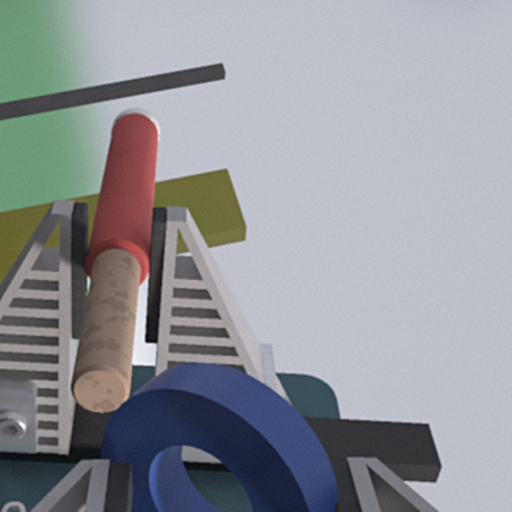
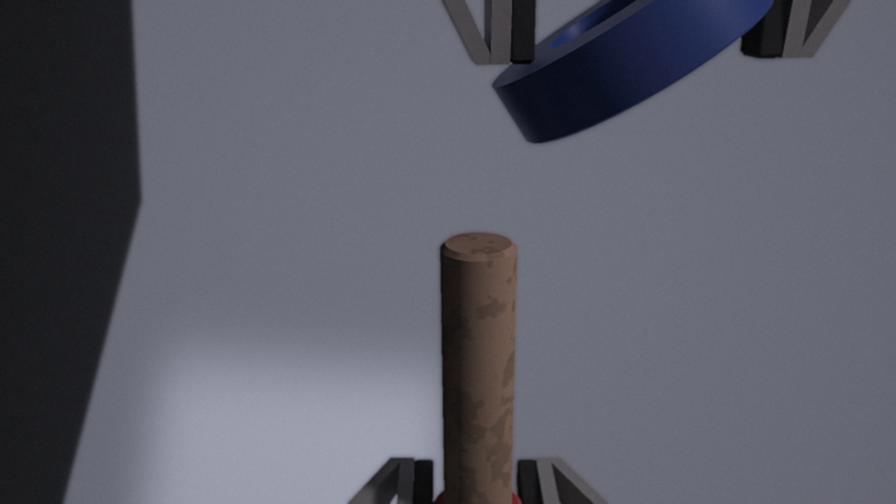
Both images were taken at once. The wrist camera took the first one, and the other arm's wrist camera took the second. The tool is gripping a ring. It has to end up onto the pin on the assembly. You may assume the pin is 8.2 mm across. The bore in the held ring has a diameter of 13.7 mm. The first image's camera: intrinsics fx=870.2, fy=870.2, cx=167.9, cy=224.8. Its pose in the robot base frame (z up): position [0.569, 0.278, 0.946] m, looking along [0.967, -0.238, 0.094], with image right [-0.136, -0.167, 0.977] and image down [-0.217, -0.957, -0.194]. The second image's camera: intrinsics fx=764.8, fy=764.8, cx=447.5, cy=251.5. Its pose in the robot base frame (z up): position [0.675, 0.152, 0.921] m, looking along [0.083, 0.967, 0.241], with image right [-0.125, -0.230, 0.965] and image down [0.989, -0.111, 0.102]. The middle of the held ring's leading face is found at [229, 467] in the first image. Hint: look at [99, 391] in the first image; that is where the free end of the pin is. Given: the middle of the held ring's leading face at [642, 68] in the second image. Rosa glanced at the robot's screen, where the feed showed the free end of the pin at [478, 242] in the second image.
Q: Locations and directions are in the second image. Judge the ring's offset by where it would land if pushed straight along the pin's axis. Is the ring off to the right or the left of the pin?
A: It's off to the right.
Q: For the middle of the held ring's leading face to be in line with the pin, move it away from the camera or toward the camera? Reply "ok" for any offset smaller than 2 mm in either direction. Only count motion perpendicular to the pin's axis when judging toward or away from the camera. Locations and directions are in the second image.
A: toward
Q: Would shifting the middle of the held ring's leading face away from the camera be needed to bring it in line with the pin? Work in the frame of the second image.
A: no
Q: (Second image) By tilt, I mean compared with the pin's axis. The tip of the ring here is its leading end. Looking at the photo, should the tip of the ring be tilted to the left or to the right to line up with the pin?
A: To the left.
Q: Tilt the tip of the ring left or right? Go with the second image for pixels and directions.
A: Left
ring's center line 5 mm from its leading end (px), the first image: [208, 491]
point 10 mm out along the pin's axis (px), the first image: [92, 441]
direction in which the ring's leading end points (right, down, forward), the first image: [0.55, -0.31, 0.77]
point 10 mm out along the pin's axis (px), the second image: [478, 148]
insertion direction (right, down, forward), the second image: [0.01, 0.94, 0.35]
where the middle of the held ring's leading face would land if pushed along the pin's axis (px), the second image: [630, 229]
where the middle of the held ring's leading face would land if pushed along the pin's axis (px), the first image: [224, 377]
